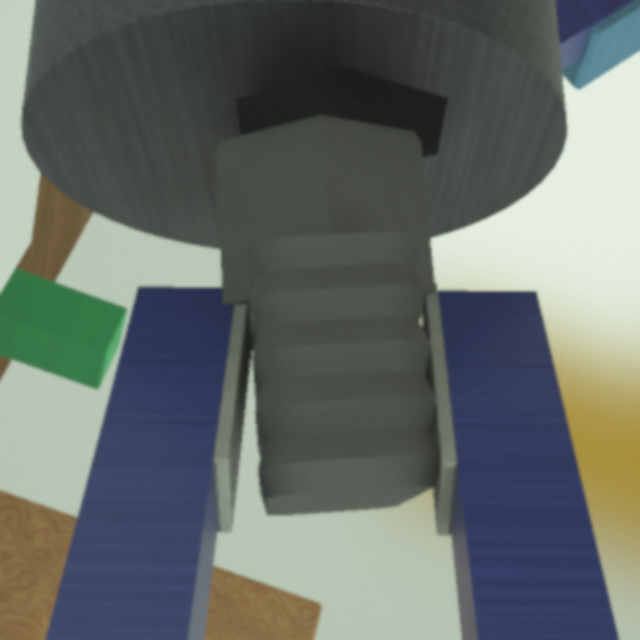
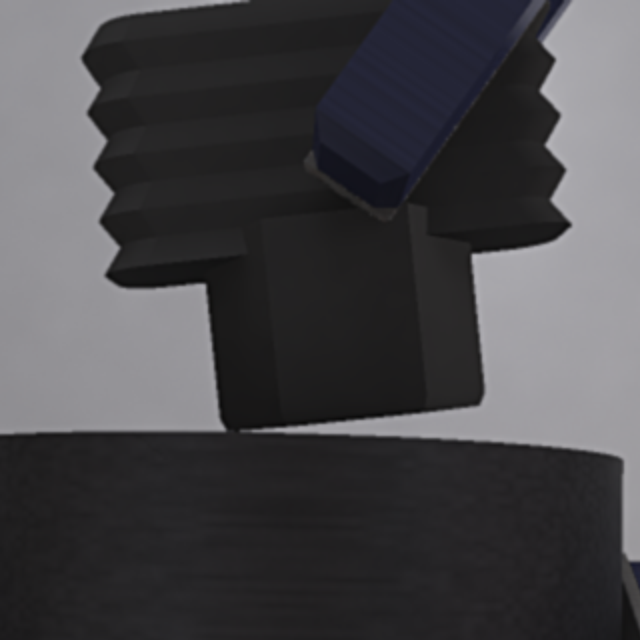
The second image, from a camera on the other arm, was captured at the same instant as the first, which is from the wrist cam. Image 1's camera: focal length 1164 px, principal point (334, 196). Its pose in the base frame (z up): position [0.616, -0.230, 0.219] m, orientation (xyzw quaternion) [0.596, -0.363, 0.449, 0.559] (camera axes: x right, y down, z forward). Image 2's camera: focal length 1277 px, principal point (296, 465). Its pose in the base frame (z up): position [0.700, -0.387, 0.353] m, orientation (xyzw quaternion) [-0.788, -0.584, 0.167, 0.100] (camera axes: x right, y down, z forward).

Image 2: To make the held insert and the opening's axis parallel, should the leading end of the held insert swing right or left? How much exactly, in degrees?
7° left
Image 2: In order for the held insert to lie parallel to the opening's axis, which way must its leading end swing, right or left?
Left
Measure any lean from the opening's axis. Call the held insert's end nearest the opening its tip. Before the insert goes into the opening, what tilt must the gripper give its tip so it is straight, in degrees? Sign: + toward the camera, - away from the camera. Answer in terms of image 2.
+4°
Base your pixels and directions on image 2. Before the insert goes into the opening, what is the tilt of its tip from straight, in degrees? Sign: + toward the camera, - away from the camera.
-4°
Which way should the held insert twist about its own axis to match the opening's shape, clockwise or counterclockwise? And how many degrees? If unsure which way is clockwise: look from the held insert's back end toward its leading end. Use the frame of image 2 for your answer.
2° counterclockwise
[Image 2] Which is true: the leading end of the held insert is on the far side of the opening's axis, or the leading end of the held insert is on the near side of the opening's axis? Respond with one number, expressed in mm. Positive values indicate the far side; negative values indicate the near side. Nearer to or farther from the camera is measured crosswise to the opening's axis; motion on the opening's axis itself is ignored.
3.5
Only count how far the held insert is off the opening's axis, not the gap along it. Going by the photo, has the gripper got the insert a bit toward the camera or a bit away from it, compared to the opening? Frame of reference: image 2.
A bit away from the camera, 3.5 mm.
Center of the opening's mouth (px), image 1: (341, 127)
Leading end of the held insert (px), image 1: (315, 155)
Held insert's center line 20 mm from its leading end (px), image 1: (326, 300)
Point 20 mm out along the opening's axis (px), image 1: (342, 264)
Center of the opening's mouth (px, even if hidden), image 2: (352, 455)
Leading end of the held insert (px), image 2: (353, 419)
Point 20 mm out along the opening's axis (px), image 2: (356, 277)
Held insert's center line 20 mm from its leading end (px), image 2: (335, 244)
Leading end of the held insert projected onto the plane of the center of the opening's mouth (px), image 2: (352, 456)
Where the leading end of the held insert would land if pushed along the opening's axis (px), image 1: (315, 127)
